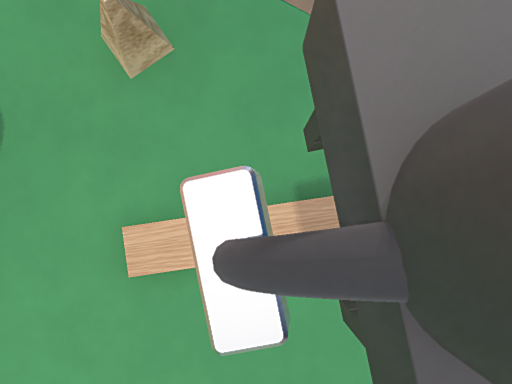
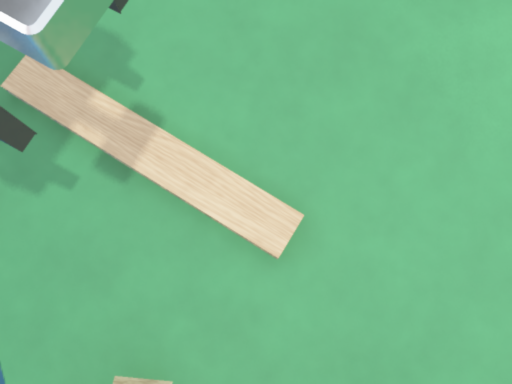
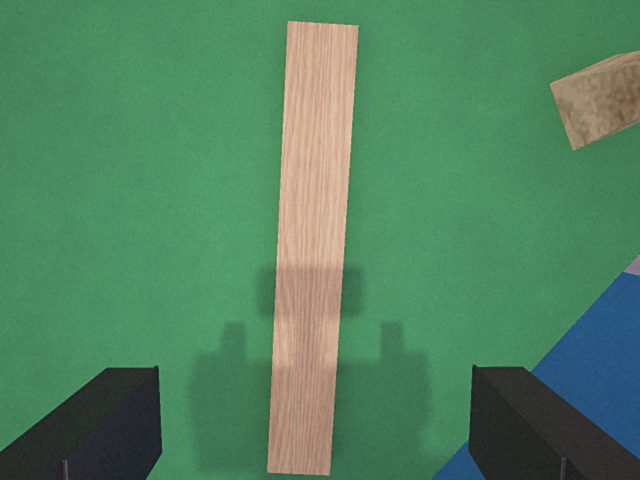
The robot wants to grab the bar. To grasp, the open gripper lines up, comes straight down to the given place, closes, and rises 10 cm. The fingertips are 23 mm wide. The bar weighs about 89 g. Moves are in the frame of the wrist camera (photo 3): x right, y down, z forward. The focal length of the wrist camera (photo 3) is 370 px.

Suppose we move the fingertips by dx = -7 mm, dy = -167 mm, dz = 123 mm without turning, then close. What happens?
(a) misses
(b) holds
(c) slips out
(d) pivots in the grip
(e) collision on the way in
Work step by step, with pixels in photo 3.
Open fingertips: (239, 26) and (372, 27)
Their height above the table: 5 mm
Way in: clear.
The fingers overlap it by 9 mm from their tips.
Width at the pads: 39 mm
Once gripped, the pads press on it head-on.
Weight: about 89 g
Center of mass: (310, 260), 133 mm horizontally from the middle of where it's gripped
The pads can hold that.
Answer: b

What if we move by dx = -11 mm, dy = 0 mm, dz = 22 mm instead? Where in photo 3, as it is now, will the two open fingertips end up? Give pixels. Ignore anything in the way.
(155, 376) and (404, 376)

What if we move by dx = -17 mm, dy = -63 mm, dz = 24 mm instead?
(140, 174) and (387, 175)

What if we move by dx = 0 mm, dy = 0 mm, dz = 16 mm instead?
(184, 384) and (447, 383)

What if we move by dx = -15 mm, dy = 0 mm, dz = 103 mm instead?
(216, 320) and (363, 320)

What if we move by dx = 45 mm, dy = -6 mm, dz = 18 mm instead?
(337, 360) and (594, 360)

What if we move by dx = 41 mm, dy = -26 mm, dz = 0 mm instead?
(324, 307) and (632, 306)
